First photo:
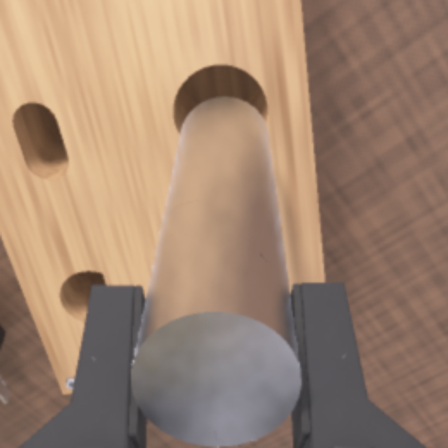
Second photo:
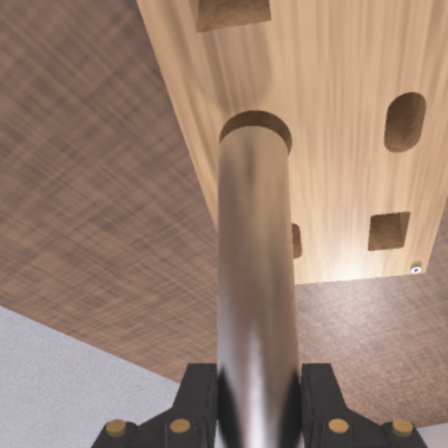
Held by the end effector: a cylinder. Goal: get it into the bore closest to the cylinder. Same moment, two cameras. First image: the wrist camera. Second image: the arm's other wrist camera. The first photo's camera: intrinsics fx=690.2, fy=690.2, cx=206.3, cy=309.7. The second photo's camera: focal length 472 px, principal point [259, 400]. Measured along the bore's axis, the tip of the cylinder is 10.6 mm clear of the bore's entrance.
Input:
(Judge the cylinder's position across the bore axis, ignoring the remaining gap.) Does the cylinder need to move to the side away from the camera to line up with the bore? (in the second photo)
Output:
Yes
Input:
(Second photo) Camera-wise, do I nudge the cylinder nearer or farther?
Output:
farther
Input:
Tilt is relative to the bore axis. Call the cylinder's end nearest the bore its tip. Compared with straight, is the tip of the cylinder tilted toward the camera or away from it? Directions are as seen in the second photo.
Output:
The tip is tilted 3° toward the camera.
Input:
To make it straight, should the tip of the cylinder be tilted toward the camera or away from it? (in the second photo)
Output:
The tip should be tilted 3° away from the camera.
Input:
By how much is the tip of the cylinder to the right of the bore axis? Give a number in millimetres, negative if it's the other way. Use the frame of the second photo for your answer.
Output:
-1
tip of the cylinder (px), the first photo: [224, 141]
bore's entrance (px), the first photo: [220, 112]
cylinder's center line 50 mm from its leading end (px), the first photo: [221, 218]
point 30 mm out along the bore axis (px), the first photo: [221, 155]
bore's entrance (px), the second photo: [255, 144]
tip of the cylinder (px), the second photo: [252, 155]
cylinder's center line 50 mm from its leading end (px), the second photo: [256, 281]
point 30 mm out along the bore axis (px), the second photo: [255, 208]
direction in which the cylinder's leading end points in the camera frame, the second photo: [-0.03, -0.96, 0.29]
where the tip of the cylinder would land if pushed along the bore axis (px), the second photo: [252, 133]
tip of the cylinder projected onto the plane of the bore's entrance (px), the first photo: [223, 127]
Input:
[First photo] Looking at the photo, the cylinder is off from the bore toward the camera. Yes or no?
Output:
No
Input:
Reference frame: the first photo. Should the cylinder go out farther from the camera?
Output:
No
